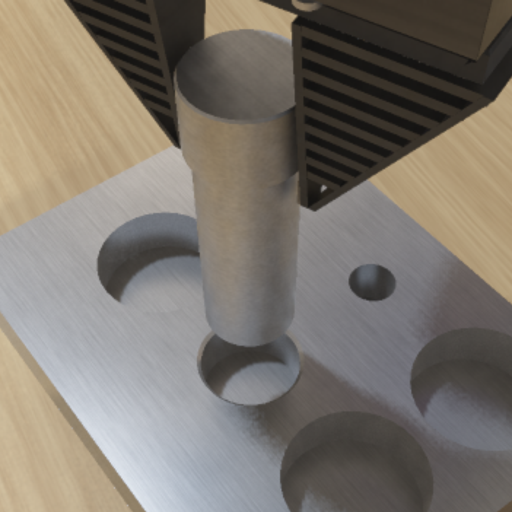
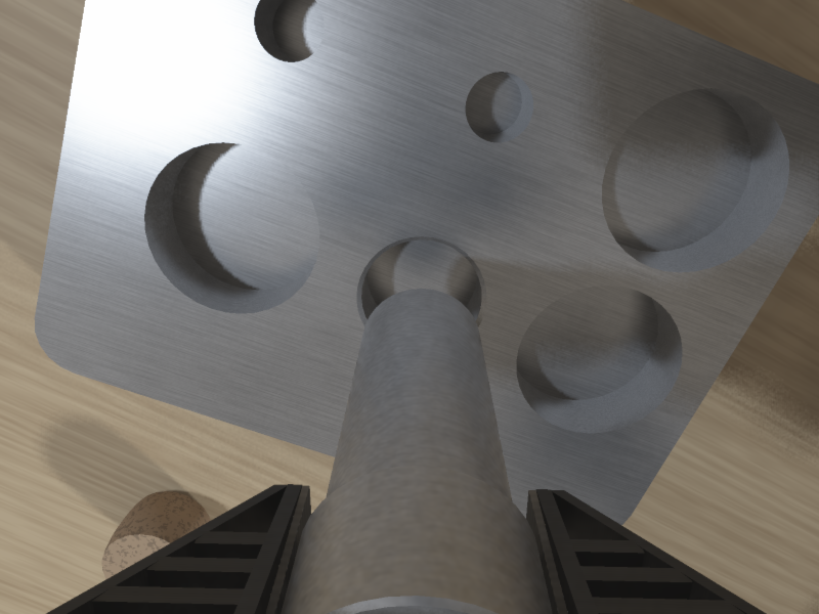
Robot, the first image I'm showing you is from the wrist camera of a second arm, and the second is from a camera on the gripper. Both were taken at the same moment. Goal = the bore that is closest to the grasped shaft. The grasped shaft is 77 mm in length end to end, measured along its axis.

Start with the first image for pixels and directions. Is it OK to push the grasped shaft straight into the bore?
Yes. It's lined up and straight, so push it straight in.
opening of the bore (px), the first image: (250, 359)
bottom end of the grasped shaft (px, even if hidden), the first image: (249, 313)
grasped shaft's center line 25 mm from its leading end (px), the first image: (248, 251)
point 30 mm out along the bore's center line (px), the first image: (249, 295)
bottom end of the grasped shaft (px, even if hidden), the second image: (421, 339)
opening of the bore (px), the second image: (421, 299)
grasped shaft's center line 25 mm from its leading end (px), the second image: (420, 404)
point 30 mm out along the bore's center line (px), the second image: (420, 356)
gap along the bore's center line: 22.2 mm
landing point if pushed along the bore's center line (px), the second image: (421, 300)
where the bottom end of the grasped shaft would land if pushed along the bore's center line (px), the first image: (250, 360)
